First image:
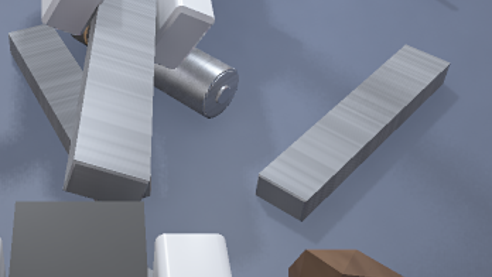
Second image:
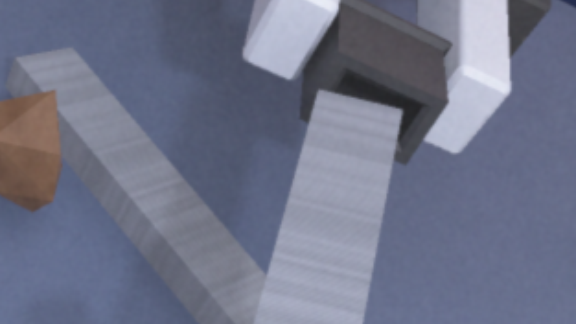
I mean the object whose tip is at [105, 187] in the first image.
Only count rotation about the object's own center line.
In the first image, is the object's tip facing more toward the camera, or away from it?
Toward

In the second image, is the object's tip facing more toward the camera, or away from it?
Away

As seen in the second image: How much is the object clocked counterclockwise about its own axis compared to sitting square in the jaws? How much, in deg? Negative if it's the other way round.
-9
